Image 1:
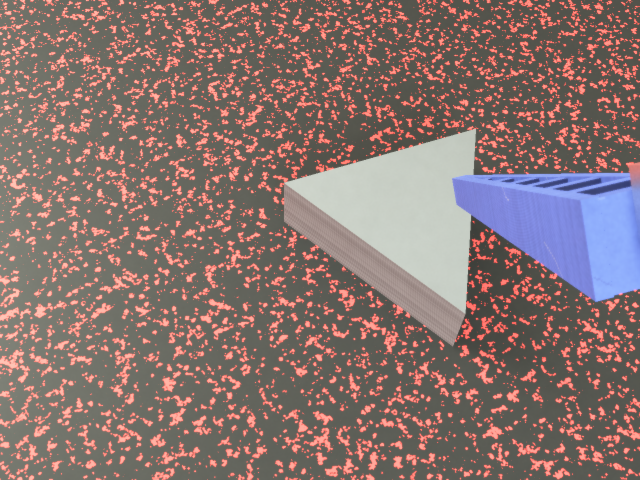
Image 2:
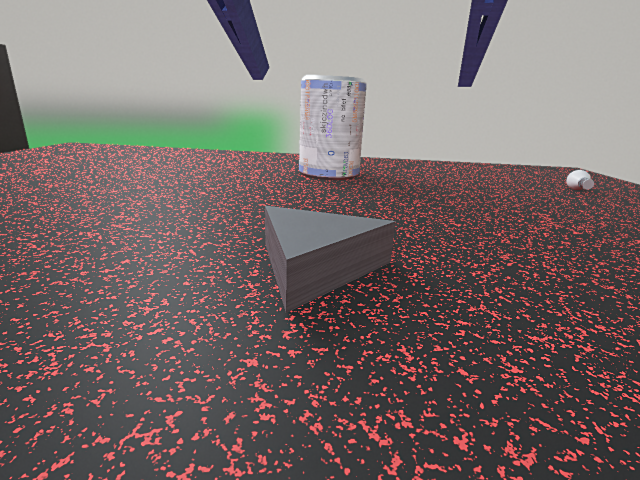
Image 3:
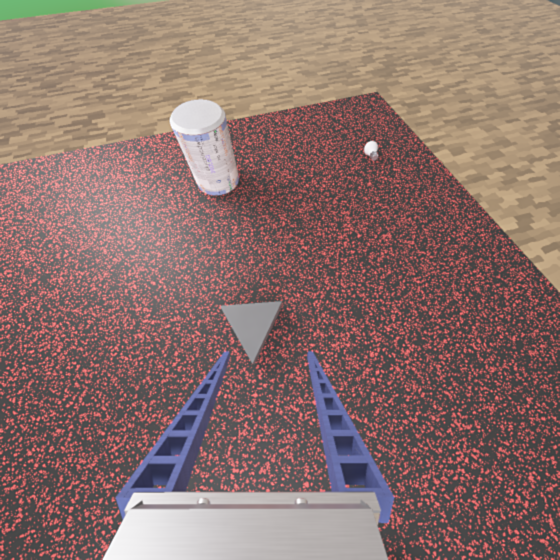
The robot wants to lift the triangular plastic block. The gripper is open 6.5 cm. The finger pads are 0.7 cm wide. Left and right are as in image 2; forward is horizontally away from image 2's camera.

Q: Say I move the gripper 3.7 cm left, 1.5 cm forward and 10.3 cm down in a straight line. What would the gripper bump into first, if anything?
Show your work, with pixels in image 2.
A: Path of the gripper's tip: (355, 76) to (256, 315)
Height above the table: 9.4 cm to -0.9 cm
After 9.8 cm, a finger hits the table at (337, 320).
Answer: The table
